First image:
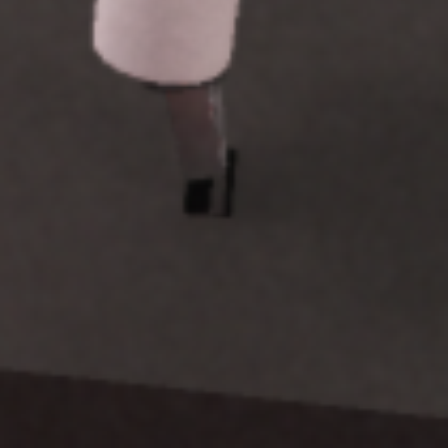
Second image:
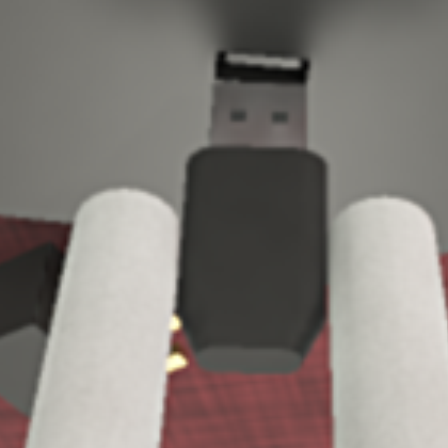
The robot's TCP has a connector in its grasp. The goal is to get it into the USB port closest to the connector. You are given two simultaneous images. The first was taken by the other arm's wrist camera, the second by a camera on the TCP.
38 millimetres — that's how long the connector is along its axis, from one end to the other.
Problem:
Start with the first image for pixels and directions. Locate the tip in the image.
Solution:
(204, 146)
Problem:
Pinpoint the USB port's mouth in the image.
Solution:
(210, 180)
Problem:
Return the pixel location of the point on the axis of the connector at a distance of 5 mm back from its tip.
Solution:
(195, 105)
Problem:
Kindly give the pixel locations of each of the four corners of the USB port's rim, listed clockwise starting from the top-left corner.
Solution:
(190, 144), (237, 148), (231, 218), (182, 213)
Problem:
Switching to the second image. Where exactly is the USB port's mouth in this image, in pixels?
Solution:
(261, 69)
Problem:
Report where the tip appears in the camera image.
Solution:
(260, 93)
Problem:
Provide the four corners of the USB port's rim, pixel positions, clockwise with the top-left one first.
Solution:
(216, 50), (311, 59), (306, 88), (213, 79)
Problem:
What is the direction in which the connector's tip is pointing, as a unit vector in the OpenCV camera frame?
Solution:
[0.05, -0.74, 0.67]
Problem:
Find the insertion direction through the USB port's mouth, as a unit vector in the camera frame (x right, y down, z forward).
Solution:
[0.05, -0.59, 0.80]
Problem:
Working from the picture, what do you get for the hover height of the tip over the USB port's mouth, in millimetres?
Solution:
4.0 mm
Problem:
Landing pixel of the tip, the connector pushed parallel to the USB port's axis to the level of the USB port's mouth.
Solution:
(260, 73)
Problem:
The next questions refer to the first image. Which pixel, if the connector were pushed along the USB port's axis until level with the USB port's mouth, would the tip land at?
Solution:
(203, 179)
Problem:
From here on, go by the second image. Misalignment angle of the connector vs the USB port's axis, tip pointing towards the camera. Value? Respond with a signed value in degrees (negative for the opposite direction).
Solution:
+11.4
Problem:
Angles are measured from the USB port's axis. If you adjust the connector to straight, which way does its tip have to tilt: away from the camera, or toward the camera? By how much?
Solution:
Away from the camera, 11.4 degrees
